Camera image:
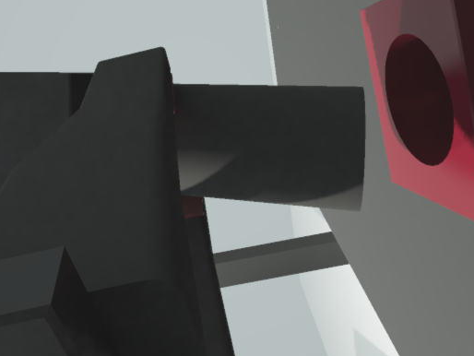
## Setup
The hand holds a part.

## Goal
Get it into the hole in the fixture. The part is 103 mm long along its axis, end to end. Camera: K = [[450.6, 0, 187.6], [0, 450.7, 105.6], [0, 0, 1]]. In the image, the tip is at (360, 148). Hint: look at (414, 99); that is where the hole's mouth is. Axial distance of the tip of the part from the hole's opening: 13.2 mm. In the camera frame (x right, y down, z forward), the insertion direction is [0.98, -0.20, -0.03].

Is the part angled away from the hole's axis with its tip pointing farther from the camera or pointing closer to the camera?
closer
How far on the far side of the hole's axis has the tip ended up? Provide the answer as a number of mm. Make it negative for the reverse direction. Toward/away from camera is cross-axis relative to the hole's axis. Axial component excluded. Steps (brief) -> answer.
Tip at (360, 148), hole at (414, 99)
Gap along the axis ≈ 13.2 mm
Pushed straight in, it lands at (412, 138)
Its miss has a component of 11.8 px farther from the camera
Scale that way ≈ 1.81 px/mm
Offset = 11.8 / 1.81 = 6.5 mm
Answer: 6.5
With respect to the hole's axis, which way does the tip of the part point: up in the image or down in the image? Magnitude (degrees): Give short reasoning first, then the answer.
Tip at (360, 148)
50 mm back along its center line: (174, 138)
If it were straight, that would be at (167, 185)
The difference has a component of 45.7 px up in the image
At about 3.69 px/mm, that's 45.7 / 3.69 = 12.4 mm
Its rear end leans asin(12.4 / 50) = 14° that way, so its tip points down in the image
Answer: down, 14 deg
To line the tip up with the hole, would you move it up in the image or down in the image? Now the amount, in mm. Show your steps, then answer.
Tip at (360, 148), hole at (414, 99)
Gap along the axis ≈ 13.2 mm
Pushed straight in, it lands at (412, 138)
Its miss has a component of 37.5 px down in the image
Scale that way ≈ 4.09 px/mm
Offset = 37.5 / 4.09 = 9.2 mm
Answer: up, 9.2 mm
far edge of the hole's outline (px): (389, 107)
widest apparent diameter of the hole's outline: 135 px
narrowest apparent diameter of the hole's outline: 63 px
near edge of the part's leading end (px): (365, 145)
